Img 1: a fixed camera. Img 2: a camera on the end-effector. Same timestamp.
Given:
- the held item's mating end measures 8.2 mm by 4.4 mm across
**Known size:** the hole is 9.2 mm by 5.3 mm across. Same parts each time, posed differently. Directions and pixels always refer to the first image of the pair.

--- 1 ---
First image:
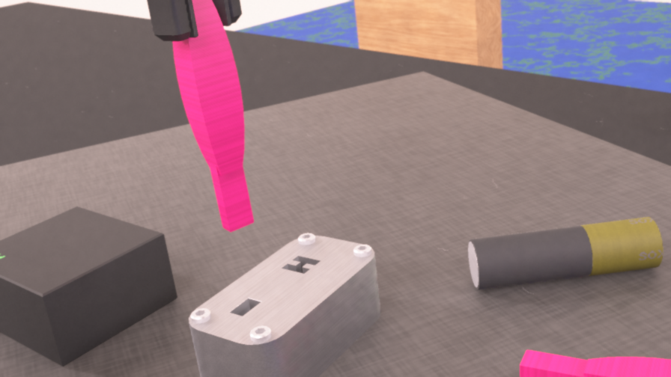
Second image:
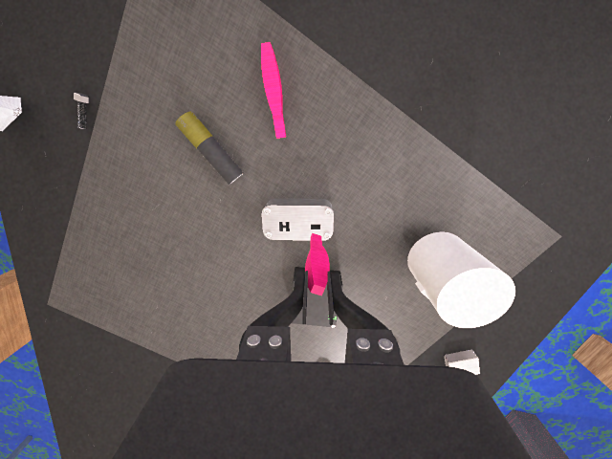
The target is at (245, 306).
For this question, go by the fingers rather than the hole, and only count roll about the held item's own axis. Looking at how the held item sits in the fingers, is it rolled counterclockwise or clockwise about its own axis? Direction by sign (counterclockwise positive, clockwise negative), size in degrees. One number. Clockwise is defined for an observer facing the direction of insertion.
-19
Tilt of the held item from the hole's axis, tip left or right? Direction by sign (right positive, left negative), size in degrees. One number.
2
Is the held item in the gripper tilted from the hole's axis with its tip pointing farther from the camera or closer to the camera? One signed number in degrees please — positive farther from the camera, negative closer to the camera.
0
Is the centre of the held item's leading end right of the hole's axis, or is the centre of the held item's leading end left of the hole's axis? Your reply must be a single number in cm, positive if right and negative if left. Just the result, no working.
0.23
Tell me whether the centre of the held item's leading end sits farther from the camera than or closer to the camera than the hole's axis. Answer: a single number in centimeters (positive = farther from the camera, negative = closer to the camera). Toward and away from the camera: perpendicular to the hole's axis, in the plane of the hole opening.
-0.25
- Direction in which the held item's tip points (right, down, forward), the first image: [0.14, 0.92, 0.37]

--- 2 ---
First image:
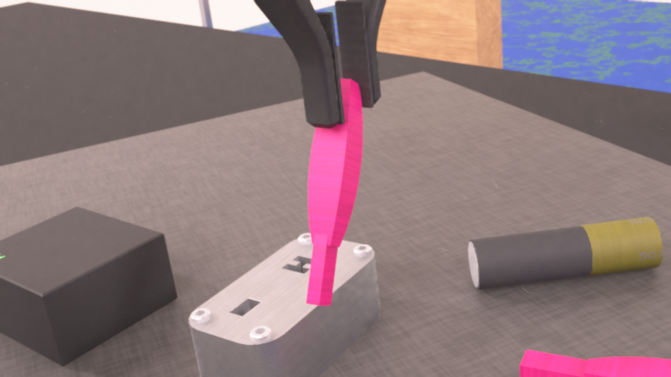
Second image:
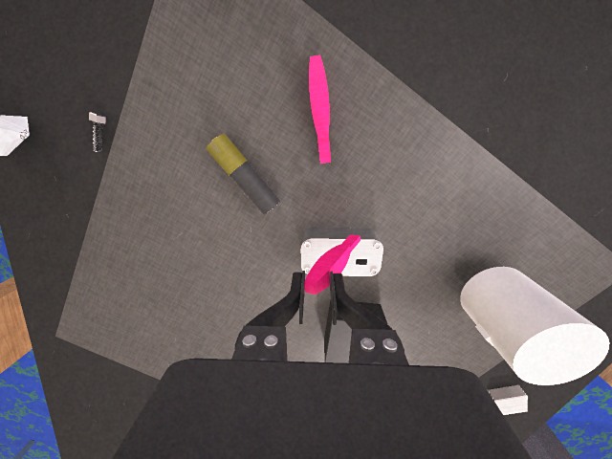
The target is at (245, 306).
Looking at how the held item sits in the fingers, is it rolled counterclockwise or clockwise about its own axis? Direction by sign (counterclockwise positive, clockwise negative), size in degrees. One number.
11
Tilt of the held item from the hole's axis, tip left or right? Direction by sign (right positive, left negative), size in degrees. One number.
-16
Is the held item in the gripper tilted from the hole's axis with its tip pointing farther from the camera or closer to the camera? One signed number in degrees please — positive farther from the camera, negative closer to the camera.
-26
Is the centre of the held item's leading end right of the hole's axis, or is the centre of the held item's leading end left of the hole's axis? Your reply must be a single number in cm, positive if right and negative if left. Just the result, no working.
2.21
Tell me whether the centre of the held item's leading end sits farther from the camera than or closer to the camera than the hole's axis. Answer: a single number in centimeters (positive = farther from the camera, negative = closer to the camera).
-1.04
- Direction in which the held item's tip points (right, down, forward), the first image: [-0.12, 0.99, -0.09]

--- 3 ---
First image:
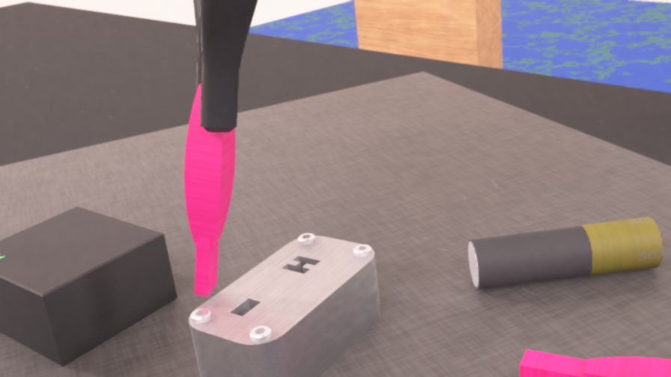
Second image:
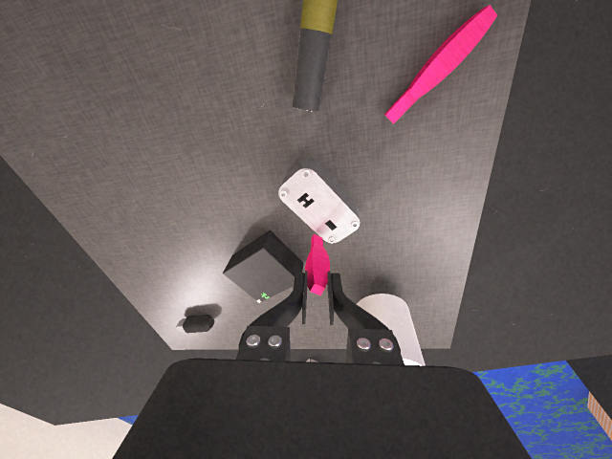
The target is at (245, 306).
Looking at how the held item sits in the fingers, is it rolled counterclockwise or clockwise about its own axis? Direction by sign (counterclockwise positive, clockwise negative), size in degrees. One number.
-25
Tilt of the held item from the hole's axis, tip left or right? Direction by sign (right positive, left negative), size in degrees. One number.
-11
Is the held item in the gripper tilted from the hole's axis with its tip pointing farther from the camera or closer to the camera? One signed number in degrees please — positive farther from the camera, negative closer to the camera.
4
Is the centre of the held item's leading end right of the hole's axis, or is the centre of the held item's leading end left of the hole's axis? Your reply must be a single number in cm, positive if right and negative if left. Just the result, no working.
-1.11
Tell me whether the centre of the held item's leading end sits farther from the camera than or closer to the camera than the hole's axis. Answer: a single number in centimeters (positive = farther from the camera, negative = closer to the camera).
1.09
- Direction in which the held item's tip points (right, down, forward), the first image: [-0.09, 0.91, 0.40]
